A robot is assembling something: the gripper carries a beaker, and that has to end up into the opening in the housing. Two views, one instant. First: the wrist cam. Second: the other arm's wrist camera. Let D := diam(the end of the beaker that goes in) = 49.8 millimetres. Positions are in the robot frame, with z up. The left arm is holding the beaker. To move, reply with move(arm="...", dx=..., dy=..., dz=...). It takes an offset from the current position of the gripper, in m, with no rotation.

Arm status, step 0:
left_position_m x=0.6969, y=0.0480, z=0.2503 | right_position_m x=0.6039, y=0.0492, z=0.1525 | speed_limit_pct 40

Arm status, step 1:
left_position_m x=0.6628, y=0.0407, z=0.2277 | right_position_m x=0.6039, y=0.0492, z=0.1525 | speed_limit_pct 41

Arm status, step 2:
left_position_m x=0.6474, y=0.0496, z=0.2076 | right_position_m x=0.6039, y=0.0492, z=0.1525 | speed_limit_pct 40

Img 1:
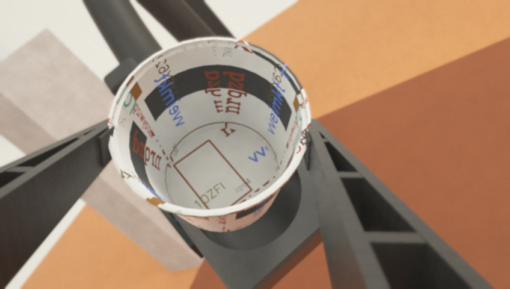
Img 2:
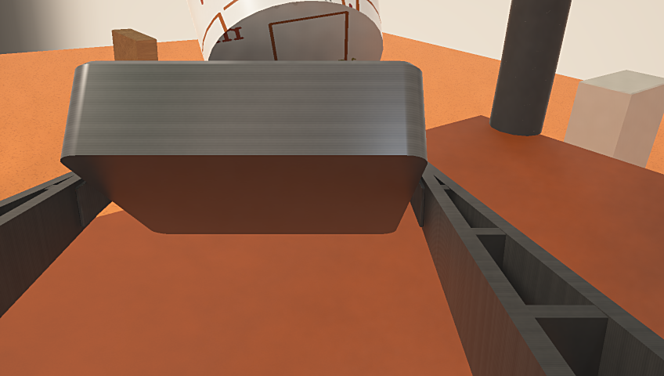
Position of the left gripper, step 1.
x=0.6628, y=0.0407, z=0.2277
